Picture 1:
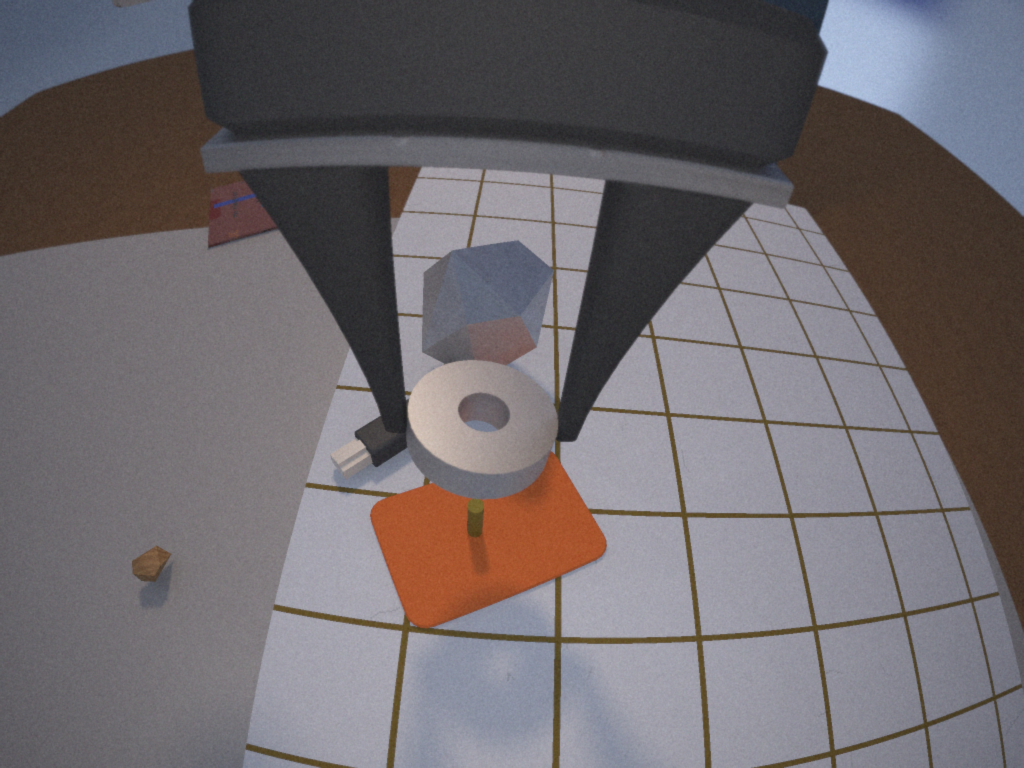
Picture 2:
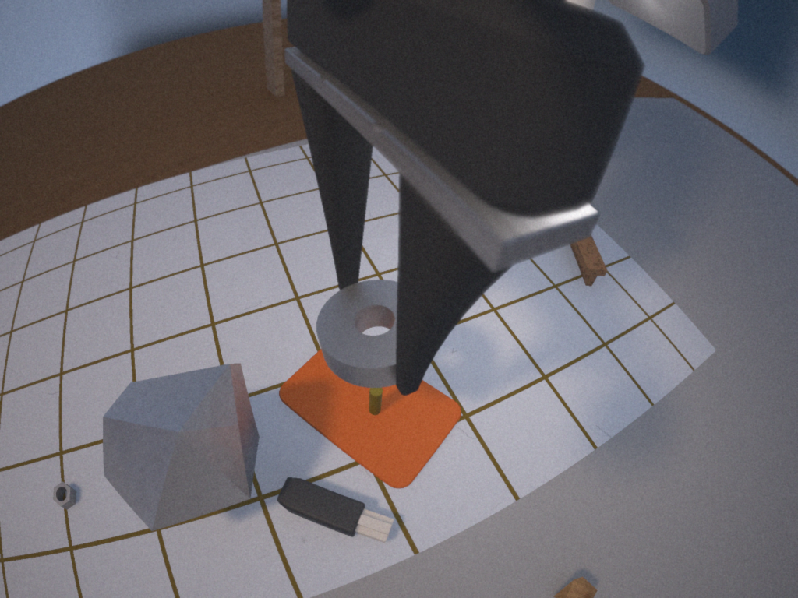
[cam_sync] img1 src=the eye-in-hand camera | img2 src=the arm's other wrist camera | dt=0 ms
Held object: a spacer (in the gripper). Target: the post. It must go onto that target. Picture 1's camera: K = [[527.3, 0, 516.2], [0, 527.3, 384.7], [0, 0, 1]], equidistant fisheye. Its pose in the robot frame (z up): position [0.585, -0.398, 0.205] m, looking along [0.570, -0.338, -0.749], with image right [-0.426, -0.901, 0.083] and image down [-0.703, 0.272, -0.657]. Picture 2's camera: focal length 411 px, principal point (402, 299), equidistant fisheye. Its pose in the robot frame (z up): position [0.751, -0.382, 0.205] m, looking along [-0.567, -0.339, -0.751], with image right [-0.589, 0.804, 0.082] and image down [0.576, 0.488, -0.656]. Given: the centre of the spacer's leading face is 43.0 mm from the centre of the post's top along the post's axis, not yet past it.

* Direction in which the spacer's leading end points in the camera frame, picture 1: [-0.19, 0.70, 0.68]
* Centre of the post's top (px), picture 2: (376, 390)
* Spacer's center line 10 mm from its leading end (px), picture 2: (375, 325)
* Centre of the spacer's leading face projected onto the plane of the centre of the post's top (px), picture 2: (374, 391)
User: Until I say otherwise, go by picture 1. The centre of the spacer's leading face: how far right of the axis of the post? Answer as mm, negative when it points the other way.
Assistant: -0.1
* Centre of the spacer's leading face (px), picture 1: (478, 439)
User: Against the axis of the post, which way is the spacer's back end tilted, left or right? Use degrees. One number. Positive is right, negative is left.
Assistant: +6
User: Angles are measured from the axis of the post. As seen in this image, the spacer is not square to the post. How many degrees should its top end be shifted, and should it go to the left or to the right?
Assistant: 6 degrees, to the left
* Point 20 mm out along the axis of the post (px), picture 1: (476, 478)
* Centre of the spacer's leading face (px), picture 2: (377, 341)
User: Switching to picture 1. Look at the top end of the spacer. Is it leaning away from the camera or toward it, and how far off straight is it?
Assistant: Away from the camera, 4 degrees
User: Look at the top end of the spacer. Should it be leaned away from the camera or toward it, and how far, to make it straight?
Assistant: Toward the camera, 4 degrees
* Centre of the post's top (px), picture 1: (475, 505)
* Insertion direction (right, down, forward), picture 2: [-0.08, 0.66, 0.75]
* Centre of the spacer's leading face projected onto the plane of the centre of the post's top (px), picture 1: (475, 503)
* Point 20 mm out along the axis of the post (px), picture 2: (377, 369)
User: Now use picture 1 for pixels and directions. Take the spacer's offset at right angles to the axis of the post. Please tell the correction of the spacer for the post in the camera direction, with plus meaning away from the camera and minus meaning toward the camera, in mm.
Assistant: -0.9 mm
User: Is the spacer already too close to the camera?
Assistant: No
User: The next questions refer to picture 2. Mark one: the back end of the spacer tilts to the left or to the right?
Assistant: left
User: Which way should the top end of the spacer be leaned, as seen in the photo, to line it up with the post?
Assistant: Right
